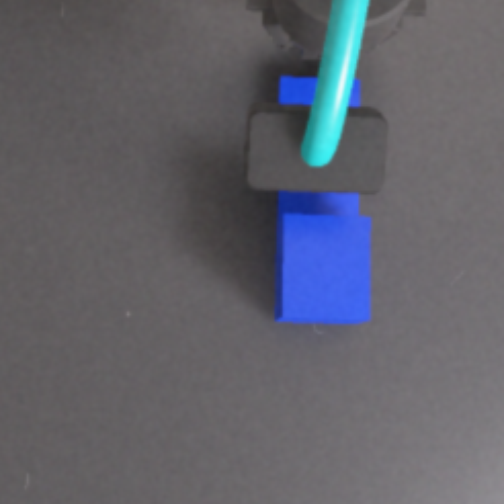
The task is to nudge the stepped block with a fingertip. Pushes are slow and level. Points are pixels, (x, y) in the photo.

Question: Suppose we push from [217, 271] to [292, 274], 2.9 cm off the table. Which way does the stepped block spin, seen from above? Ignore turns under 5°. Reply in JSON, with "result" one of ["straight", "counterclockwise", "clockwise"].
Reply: {"result": "counterclockwise"}
